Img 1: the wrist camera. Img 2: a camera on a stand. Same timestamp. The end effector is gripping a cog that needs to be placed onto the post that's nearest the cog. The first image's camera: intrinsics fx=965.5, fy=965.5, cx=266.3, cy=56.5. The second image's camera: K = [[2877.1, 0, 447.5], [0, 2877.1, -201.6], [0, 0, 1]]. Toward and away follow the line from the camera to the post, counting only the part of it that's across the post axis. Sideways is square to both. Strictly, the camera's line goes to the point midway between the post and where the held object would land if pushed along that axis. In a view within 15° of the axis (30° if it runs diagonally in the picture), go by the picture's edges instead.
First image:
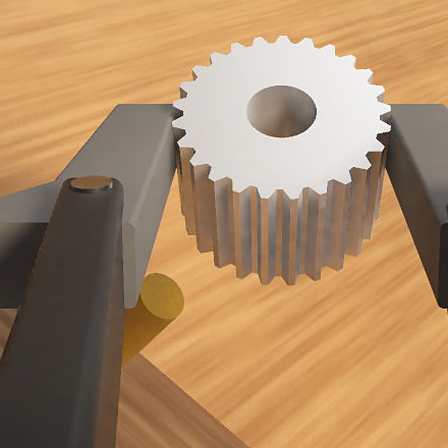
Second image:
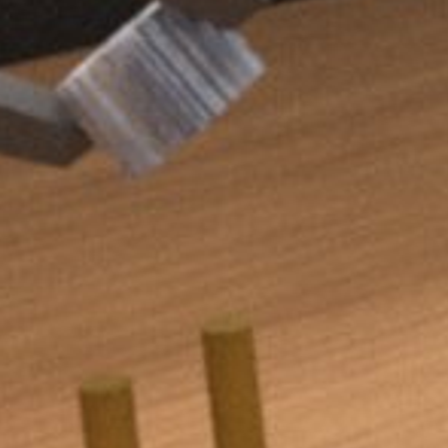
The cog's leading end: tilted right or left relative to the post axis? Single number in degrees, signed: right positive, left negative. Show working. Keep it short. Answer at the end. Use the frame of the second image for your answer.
Leading end at (197,124)
20 mm back along its center line: (128,42)
If it were straight, that would be at (185,19)
The difference has a component of 59.5 px left
At about 5.4 px/mm, that's 59.5 / 5.4 = 11.0 mm
Its rear end leans asin(11.0 / 20) = 33° that way, so its leading end points right
Final answer: 33

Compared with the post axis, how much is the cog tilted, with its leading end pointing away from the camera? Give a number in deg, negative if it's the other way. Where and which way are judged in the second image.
-7

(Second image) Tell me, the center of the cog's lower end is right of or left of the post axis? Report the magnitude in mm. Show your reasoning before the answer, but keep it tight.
Leading end at (197,124), post at (225,324)
Gap along the axis ≈ 39.8 mm
Pushed straight on, it lands at (222,330)
Its miss has a component of 4.2 px left
Scale that way ≈ 5.32 px/mm
Offset = 4.2 / 5.32 = 0.8 mm
Final answer: Left, 0.8 mm

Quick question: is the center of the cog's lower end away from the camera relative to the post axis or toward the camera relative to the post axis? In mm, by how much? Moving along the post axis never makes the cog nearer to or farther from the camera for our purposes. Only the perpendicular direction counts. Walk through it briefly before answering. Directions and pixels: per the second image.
The second image: leading end at (197,124), post at (225,324)
The first image: leading end at (280,199), post at (162,295)
Let g be the gap along the axis, d the offset away from the second image's camera, and s the offset to the right in the second image
s ≈ -0.8 mm
In the second image it looks 37.3 mm out along the axis: 0.96 g + 0.27 d = 37.3
In the first image it looks 2.2 mm across the axis (down is positive): -0.75 d + 0.66 s = 2.2
Solving: g = 39.9 mm, d = -3.6 mm
Final answer: Toward, 3.6 mm
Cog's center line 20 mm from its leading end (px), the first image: (281,120)
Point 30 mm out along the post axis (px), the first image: (247,212)
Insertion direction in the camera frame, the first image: [-0.56, 0.62, 0.55]
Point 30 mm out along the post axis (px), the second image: (207,170)
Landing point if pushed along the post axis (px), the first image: (161,312)
